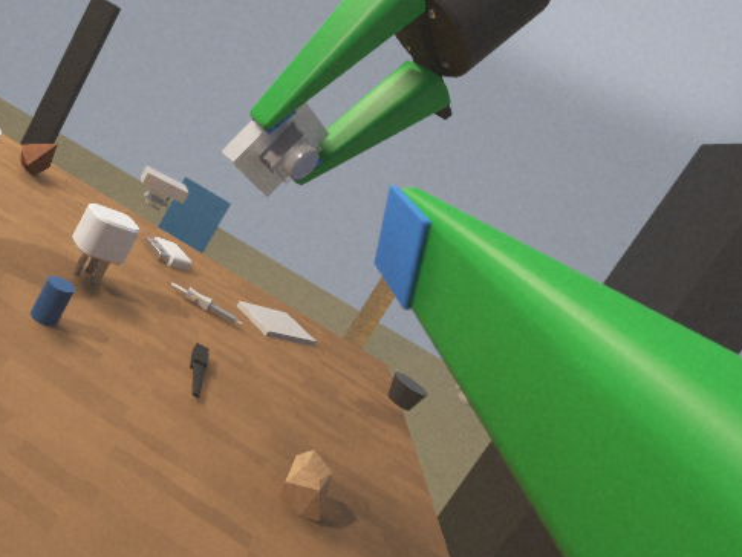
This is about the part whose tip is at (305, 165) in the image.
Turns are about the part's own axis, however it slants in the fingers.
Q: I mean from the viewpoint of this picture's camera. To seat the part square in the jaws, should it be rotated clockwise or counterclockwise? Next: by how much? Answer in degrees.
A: 7° clockwise
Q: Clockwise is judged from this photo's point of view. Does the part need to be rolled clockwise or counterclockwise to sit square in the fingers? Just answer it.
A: Clockwise
